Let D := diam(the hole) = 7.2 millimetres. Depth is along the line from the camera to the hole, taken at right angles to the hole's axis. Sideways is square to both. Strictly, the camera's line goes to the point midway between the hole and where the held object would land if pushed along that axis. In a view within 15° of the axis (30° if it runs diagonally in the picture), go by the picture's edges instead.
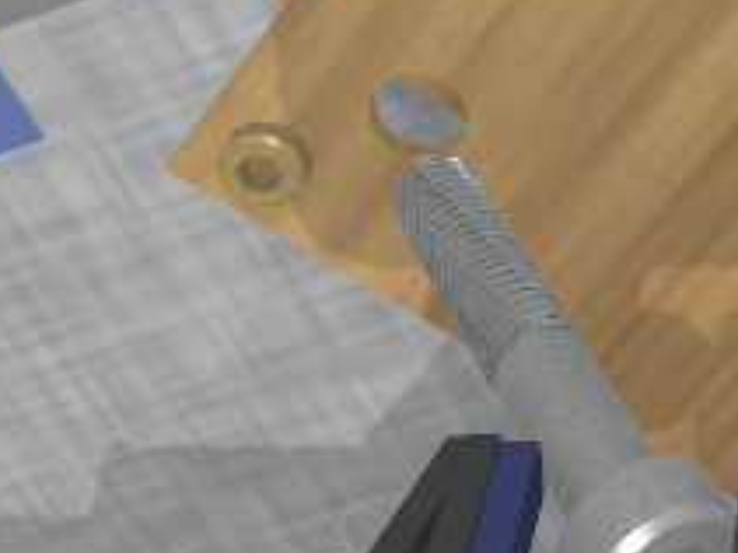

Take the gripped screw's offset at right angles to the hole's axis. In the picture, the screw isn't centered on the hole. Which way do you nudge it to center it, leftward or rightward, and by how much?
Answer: Leftward, 3 mm
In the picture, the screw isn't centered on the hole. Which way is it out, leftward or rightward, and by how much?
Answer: Rightward, 3 mm
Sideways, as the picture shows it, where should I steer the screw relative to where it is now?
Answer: Further left
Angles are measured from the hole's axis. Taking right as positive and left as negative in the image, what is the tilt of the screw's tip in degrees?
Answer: -30°
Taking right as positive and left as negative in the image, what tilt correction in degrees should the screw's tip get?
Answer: 30°
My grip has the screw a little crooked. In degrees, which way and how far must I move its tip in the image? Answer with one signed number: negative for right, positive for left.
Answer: -30°
